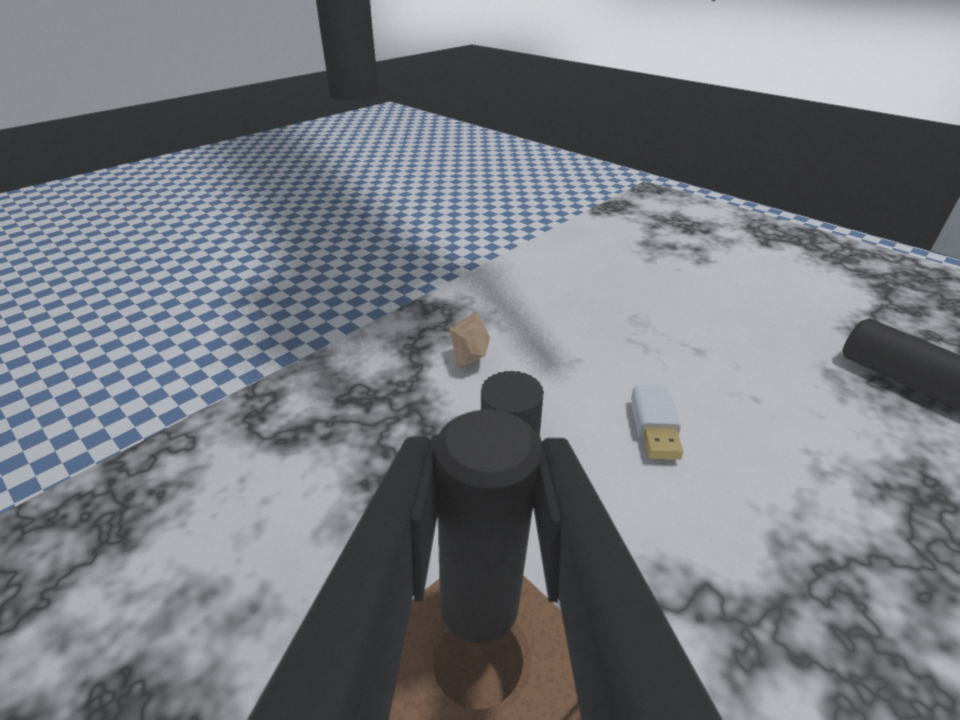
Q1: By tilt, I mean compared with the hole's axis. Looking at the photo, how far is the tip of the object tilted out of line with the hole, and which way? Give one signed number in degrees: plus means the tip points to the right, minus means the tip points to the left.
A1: -2°

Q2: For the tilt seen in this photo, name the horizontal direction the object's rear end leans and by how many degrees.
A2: Right, 2°

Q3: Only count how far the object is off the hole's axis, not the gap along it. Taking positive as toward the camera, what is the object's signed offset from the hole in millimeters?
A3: -11.2 mm
